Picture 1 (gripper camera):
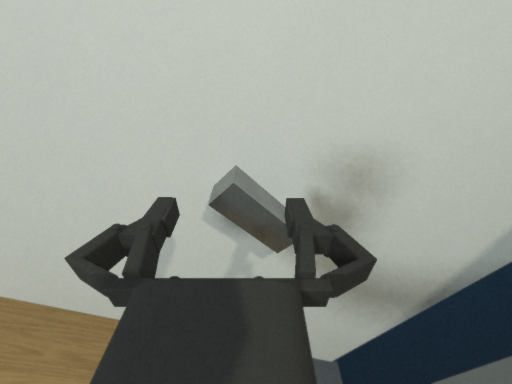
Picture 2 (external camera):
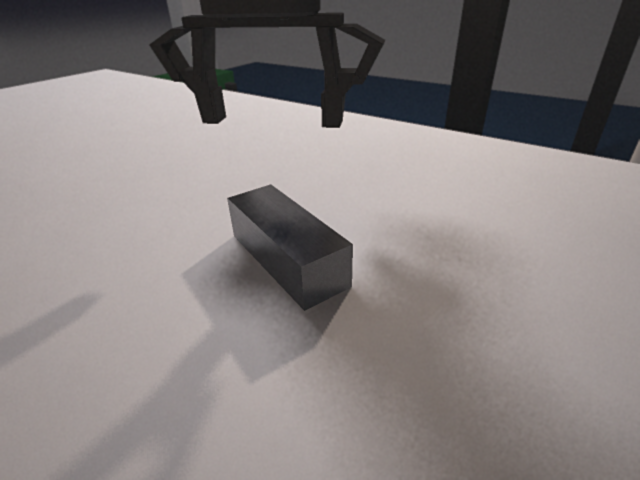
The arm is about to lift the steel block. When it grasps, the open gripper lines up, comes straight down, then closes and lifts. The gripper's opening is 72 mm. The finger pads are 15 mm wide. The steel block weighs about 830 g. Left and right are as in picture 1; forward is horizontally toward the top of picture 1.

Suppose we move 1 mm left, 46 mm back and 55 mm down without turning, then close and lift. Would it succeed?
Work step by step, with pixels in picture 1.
Open fingertips: (201, 207) and (274, 207)
Their height above the table: 19 mm
Way in: a finger hits the steel block at (276, 217).
Answer: No

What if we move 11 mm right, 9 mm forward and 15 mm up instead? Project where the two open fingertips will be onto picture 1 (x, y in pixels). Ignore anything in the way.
(186, 209) and (306, 209)

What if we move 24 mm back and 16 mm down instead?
(189, 217) and (280, 218)

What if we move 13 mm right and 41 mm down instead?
(208, 175) and (295, 175)

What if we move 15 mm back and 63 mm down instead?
(200, 176) and (276, 177)
